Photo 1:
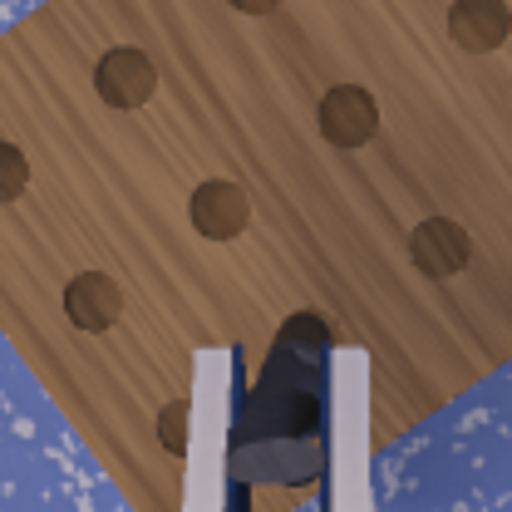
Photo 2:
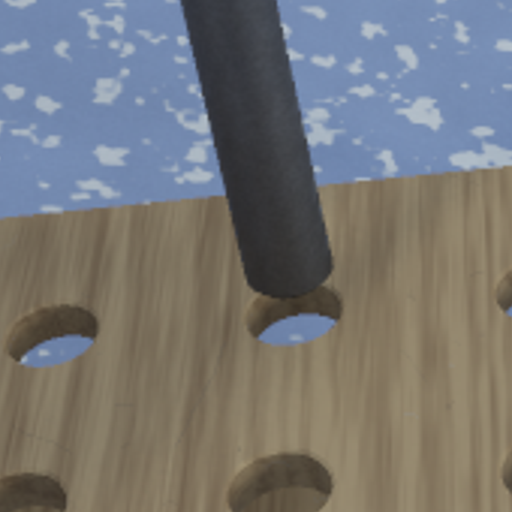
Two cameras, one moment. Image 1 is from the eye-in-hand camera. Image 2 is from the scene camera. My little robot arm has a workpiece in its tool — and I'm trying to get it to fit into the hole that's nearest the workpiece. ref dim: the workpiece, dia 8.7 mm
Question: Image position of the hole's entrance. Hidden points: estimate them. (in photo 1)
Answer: [311, 338]

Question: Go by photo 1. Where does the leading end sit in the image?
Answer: [303, 340]

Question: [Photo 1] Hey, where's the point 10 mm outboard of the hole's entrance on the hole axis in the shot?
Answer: [307, 343]

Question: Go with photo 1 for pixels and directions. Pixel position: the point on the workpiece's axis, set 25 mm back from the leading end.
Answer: [299, 360]

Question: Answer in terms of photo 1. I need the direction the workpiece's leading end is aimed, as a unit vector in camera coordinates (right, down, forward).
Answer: [-0.02, -0.16, 0.99]

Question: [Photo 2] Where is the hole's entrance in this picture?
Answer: [292, 310]

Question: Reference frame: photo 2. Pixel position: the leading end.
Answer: [291, 277]

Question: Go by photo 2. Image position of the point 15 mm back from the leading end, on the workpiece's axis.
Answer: [261, 147]

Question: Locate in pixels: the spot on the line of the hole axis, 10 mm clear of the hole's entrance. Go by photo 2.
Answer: [274, 230]

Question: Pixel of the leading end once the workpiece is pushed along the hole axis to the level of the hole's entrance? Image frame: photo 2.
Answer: [299, 314]

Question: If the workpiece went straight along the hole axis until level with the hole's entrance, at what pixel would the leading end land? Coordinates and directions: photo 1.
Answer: [305, 338]

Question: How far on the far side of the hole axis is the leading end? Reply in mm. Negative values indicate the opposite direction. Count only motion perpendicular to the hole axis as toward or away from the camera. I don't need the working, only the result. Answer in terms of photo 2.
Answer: -0.7

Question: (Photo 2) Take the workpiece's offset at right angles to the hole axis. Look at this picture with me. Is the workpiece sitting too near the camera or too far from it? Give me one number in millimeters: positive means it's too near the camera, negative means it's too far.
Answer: +0.7 mm

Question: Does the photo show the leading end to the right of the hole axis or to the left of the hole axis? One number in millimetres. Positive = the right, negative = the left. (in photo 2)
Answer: +0.6
